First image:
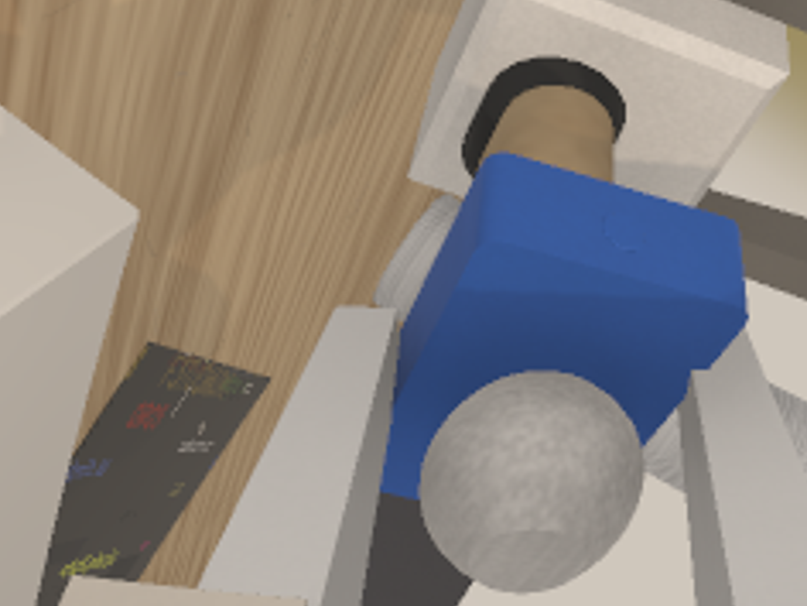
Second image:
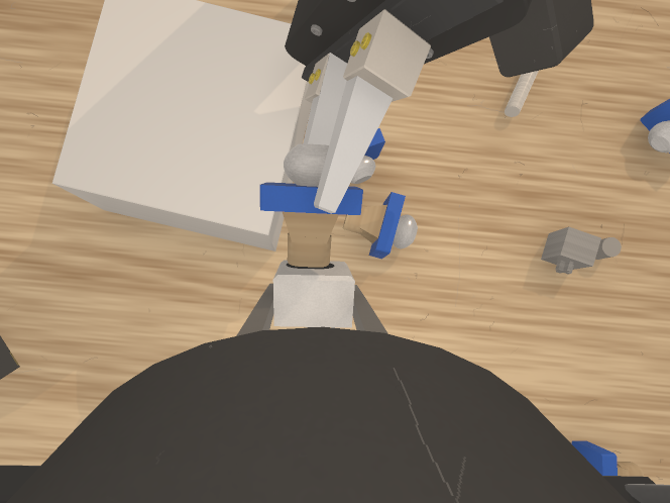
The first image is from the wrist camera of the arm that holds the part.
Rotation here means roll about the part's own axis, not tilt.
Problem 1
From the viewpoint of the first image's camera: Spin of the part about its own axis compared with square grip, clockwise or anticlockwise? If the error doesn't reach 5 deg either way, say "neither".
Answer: Clockwise
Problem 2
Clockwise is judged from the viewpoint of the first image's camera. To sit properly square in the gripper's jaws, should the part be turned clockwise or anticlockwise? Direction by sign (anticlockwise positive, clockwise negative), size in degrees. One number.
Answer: 19.5
